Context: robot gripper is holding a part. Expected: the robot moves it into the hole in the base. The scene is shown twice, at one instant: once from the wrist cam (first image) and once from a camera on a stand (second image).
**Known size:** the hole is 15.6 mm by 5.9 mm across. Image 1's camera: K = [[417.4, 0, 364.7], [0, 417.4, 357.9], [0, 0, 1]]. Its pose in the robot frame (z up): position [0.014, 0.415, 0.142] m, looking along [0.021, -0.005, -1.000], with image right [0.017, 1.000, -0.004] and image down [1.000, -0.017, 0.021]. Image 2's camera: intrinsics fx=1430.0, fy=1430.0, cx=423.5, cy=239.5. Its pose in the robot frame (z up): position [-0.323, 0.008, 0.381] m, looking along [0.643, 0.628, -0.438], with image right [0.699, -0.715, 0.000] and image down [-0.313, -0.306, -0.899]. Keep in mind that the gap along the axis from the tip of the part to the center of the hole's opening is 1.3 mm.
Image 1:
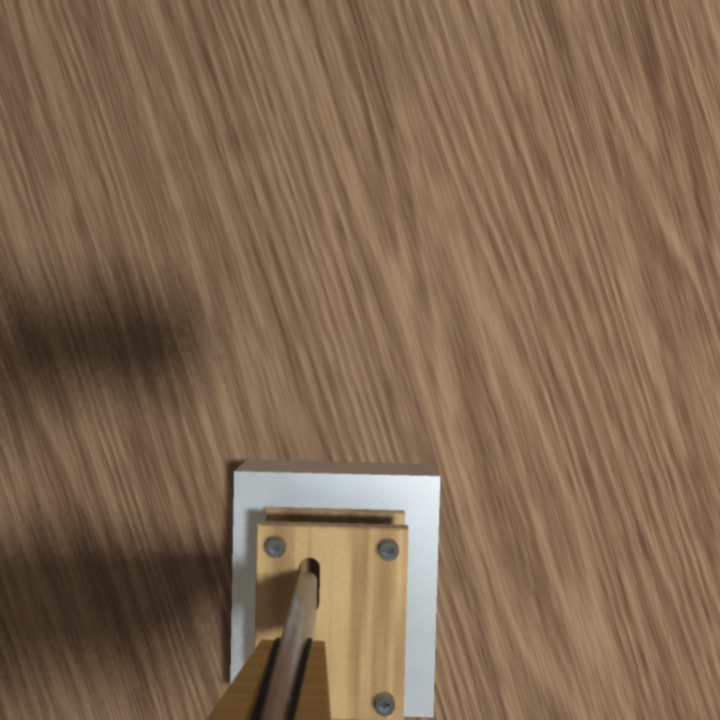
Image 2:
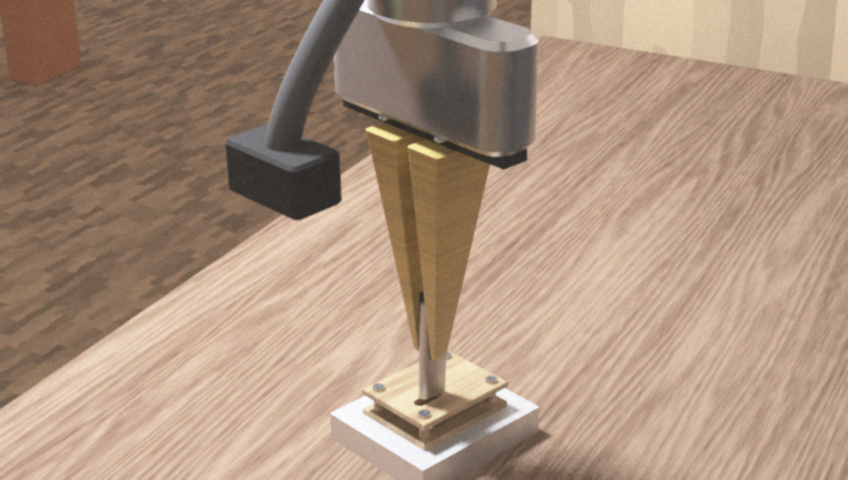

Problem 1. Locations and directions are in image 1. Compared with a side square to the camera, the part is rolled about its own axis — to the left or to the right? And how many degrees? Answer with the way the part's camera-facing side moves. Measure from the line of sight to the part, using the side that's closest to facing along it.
11° left
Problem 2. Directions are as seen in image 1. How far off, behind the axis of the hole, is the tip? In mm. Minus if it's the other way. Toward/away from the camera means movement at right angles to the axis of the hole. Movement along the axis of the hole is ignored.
2.4
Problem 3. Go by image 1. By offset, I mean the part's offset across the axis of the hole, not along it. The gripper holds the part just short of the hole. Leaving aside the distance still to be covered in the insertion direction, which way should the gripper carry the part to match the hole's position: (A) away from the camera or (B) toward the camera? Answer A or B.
B
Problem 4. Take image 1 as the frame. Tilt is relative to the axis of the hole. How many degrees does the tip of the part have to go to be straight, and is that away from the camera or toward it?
2°, away from the camera
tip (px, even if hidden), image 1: (307, 596)
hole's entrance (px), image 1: (309, 585)
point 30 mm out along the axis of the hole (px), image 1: (288, 668)
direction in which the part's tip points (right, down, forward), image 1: [0.00, -0.06, 1.00]
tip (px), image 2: (431, 394)
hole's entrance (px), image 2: (427, 398)
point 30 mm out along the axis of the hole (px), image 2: (427, 342)
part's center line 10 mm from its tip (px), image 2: (432, 375)
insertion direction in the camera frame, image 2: [0.00, 0.90, 0.44]
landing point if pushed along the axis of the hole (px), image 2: (431, 397)
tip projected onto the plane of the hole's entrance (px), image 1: (307, 593)
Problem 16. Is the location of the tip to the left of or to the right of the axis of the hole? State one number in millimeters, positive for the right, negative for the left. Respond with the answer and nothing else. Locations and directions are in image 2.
1.9
